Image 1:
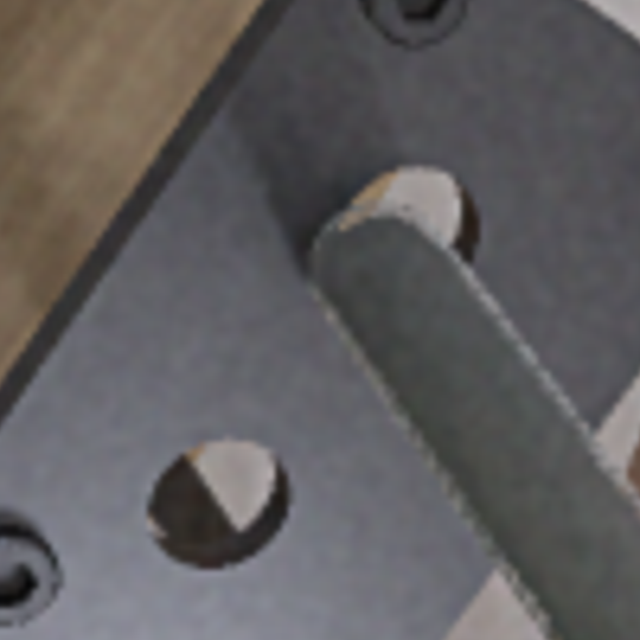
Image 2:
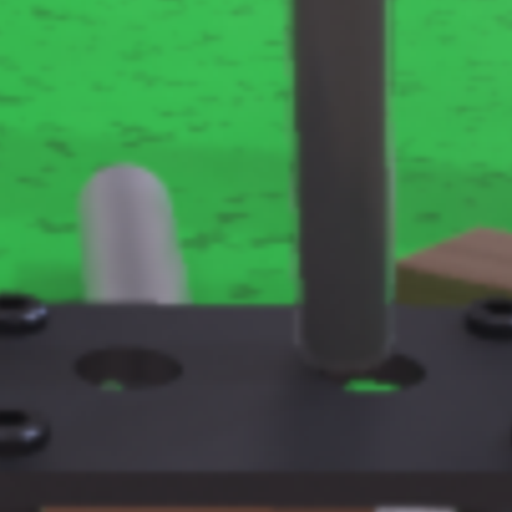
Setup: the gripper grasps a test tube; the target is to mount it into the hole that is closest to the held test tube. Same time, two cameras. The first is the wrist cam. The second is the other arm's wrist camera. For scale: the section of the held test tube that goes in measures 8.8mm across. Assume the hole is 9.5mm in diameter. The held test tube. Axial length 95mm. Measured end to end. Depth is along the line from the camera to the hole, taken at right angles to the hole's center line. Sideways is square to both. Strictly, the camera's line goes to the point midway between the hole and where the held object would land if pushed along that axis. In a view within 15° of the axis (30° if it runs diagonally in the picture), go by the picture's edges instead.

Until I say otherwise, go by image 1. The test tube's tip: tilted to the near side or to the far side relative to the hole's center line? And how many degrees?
Near side, 6.4 deg
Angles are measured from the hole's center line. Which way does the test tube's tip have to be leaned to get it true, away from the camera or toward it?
Away
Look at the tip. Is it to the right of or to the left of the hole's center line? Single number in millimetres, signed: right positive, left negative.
-3
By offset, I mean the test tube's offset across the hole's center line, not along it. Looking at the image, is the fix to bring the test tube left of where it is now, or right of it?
The fix is to bring it right.
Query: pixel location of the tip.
[370, 256]
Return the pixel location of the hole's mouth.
[409, 238]
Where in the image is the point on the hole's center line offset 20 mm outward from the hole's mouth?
[536, 379]
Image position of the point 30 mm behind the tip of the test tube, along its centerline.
[571, 536]
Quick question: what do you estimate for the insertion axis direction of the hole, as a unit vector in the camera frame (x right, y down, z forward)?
[-0.49, -0.54, 0.68]
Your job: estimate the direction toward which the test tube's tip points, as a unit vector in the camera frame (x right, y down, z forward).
[-0.49, -0.63, 0.60]
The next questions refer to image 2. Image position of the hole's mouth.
[371, 369]
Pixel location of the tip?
[345, 351]
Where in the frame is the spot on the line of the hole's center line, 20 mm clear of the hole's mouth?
[386, 143]
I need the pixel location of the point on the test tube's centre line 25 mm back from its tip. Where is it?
[339, 75]
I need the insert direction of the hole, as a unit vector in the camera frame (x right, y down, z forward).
[-0.05, 0.85, 0.53]
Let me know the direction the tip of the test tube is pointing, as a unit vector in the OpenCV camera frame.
[0.03, 0.79, 0.61]
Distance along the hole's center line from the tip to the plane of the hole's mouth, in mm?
1 mm
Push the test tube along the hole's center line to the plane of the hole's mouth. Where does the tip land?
[345, 360]
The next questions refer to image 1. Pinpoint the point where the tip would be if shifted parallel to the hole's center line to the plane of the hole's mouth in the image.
[365, 251]
